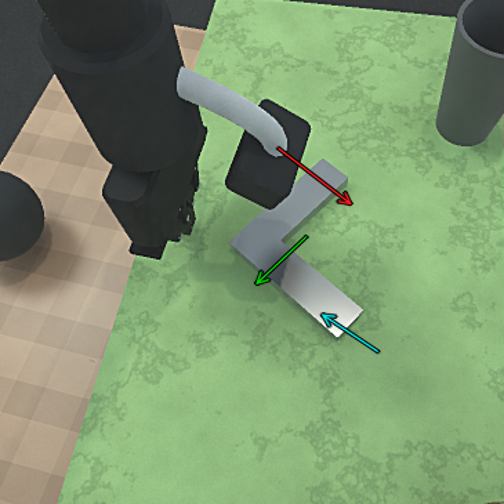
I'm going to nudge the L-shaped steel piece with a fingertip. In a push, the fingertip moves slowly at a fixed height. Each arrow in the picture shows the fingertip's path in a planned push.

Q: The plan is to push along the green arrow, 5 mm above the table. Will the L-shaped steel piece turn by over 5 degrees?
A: No.
